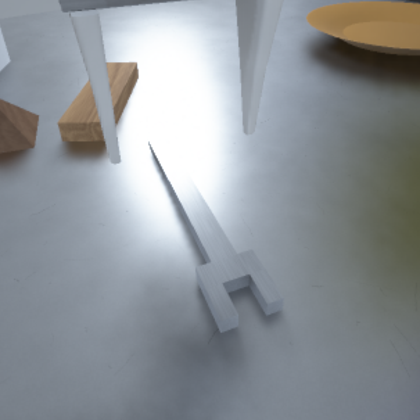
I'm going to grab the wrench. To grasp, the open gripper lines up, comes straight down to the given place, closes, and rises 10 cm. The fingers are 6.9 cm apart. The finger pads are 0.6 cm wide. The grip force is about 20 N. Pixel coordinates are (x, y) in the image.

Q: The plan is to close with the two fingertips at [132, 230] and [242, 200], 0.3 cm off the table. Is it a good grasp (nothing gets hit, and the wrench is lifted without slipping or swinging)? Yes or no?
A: Yes
